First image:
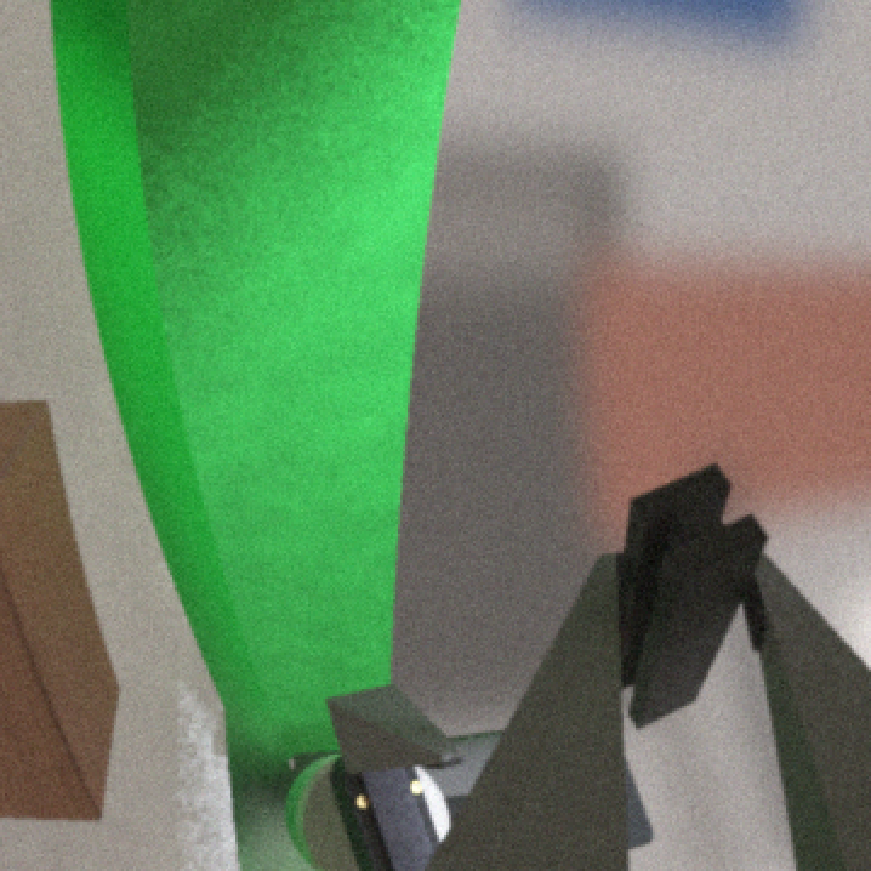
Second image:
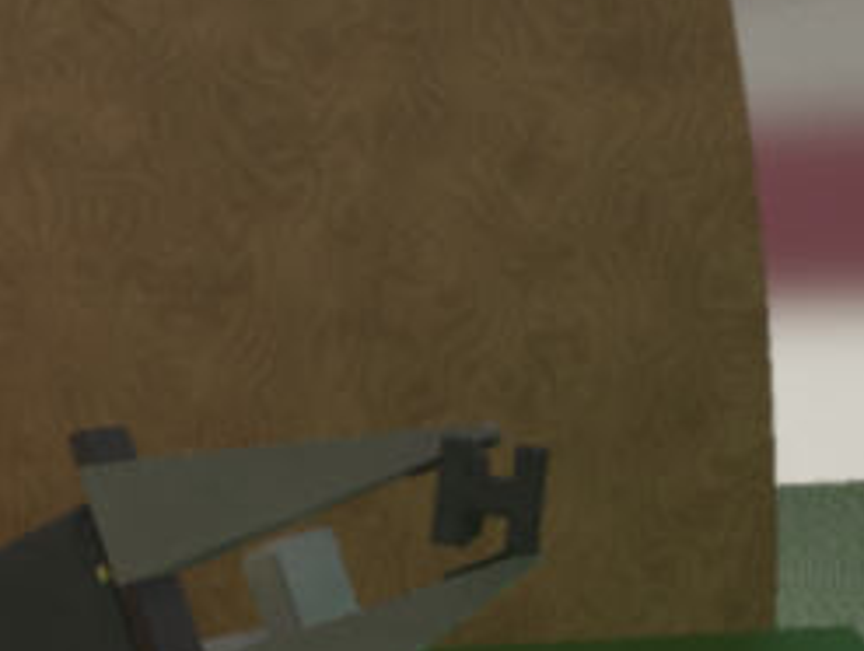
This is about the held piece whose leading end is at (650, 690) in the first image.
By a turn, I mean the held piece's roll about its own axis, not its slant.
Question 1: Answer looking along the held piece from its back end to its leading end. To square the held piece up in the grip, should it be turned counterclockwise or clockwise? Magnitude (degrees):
Clockwise, 27 degrees

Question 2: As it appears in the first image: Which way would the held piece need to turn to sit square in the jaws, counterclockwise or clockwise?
Clockwise

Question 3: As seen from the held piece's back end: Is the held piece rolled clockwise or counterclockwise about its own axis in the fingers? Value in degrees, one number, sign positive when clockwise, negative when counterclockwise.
-27

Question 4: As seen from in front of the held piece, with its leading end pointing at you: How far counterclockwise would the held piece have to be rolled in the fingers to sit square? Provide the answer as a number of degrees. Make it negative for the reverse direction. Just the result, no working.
+27
